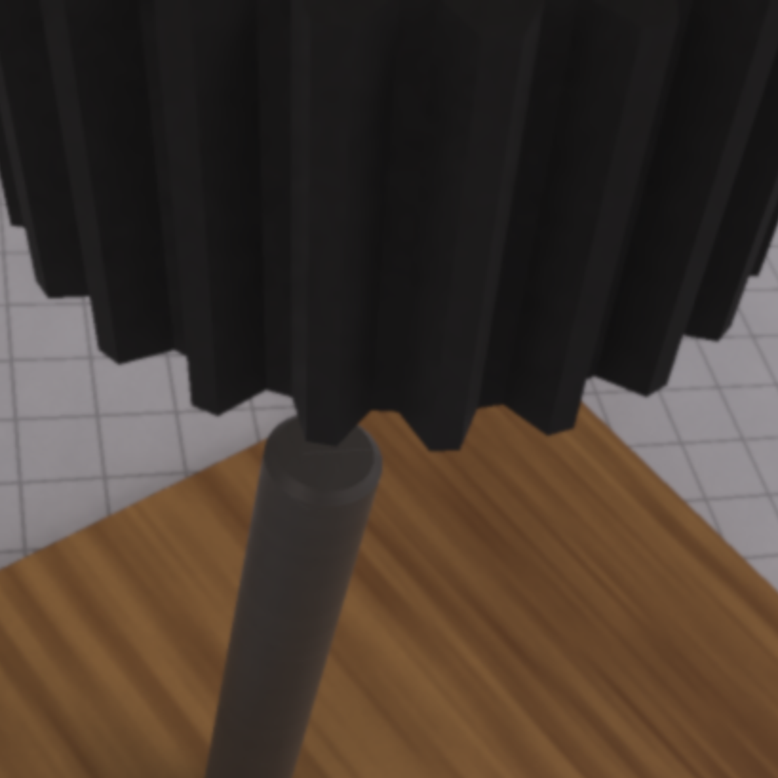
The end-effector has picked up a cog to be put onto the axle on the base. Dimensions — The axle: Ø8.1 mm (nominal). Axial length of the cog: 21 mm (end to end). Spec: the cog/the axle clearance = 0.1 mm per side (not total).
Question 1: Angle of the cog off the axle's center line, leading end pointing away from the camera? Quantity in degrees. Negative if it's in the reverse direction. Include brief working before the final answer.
If it were straight, the cog would be seen about 52° from end-on
It's seen about 51° from end-on
Its tail end leans 52 - 51 = 1° toward the camera, so its leading end points away from the camera
Answer: 1
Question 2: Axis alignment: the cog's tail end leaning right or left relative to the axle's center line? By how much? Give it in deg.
Left, 7 deg
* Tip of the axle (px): [325, 451]
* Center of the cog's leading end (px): [395, 156]
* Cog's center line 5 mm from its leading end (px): [401, 77]
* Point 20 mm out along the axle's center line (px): [377, 229]
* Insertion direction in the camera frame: [-0.21, 0.62, 0.76]
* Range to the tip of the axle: 9.1 cm
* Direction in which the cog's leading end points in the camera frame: [-0.09, 0.62, 0.78]
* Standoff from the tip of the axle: 25.2 mm
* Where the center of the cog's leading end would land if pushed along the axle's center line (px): [325, 451]
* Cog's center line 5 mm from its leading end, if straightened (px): [414, 78]
